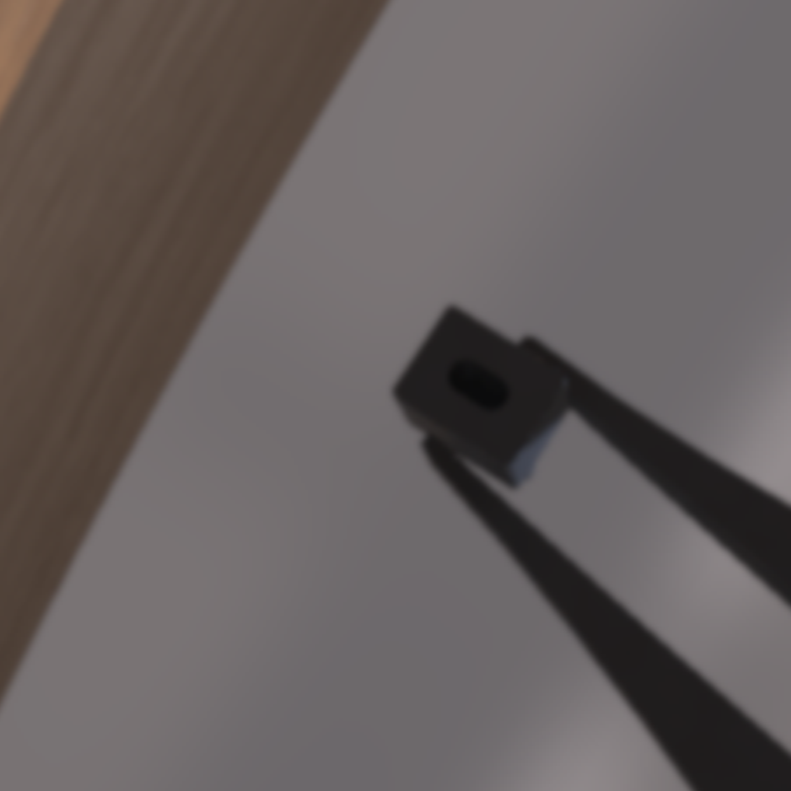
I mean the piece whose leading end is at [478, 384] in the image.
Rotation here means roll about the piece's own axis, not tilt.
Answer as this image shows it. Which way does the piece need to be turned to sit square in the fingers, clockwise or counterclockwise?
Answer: clockwise
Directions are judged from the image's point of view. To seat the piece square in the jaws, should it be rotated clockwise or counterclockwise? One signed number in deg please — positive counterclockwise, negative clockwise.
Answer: -11
